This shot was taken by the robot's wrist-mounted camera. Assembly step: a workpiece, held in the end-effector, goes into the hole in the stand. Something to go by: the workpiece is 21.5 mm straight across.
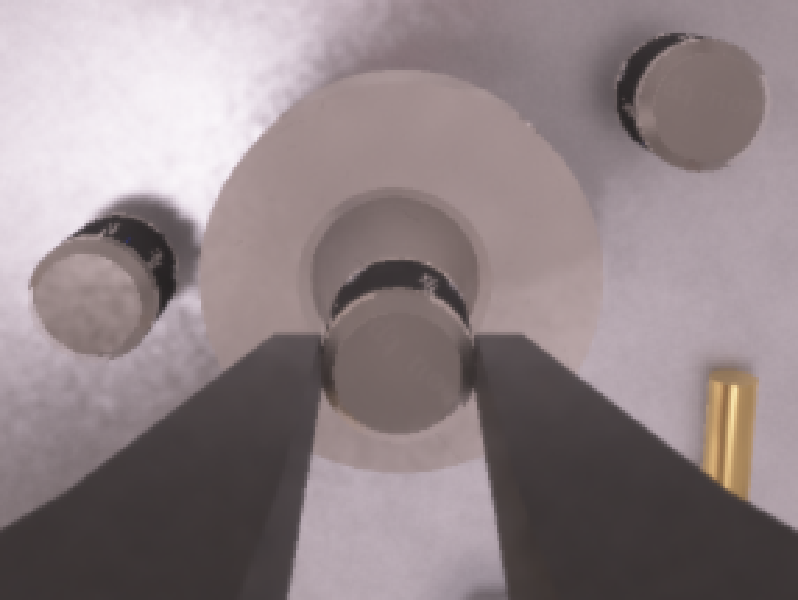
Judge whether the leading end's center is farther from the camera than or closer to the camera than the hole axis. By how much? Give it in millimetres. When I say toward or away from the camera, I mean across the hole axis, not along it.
3.2 mm farther

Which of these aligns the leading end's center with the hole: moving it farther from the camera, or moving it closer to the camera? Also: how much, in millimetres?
3.2 mm closer

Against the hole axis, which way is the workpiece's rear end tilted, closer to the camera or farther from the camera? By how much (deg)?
0°
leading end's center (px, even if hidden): (398, 319)
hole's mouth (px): (394, 283)
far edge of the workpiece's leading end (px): (398, 372)
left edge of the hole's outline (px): (309, 283)

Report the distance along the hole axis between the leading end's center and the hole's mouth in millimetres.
Unclear from nearly end-on: probably 2 to 22 mm. A side view would settle it.
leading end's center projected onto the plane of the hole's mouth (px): (398, 302)
